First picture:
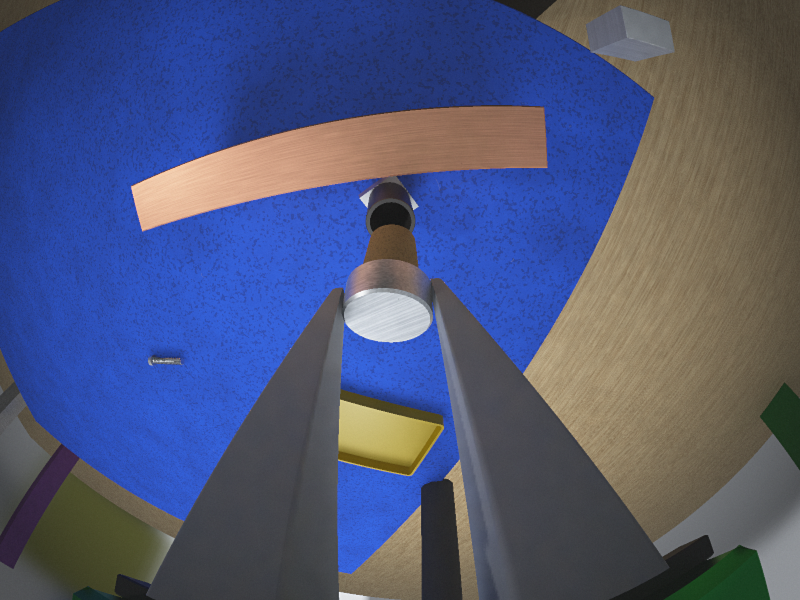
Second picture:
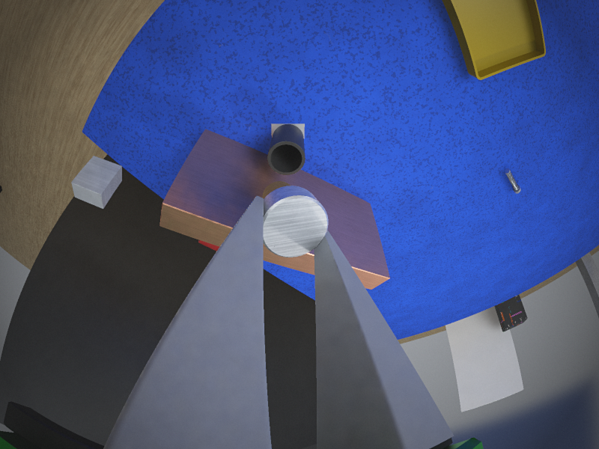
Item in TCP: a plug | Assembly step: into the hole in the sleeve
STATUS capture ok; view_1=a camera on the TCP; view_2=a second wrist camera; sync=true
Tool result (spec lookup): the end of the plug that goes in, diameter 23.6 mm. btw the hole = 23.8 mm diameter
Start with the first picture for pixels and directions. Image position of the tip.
[392, 242]

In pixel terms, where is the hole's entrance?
[390, 222]

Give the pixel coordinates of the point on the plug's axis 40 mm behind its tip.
[387, 316]

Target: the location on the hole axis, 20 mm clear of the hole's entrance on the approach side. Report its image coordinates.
[391, 234]

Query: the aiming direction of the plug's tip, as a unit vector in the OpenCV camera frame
[0.03, -0.78, 0.62]

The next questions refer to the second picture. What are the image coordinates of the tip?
[278, 196]

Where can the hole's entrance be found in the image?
[286, 158]

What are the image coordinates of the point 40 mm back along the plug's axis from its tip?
[294, 227]

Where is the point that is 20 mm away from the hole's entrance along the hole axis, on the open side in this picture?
[285, 171]

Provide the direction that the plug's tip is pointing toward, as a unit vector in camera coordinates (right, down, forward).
[-0.27, -0.46, 0.85]

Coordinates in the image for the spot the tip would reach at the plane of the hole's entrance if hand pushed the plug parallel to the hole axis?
[282, 164]

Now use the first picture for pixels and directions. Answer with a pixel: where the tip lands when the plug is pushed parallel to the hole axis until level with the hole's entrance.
[390, 212]

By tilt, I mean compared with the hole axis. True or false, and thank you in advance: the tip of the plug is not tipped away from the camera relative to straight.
True

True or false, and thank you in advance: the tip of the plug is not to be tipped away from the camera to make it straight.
False

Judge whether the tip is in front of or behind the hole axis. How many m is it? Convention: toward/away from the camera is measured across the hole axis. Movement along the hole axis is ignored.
in front, 0.0056 m

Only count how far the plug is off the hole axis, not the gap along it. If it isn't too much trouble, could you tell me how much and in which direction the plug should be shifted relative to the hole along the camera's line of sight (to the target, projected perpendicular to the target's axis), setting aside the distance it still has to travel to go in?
5.6 mm away from the camera

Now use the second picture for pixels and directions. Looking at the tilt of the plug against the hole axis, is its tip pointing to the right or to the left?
left

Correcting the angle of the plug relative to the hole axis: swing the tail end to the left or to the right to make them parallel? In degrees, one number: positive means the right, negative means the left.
-13
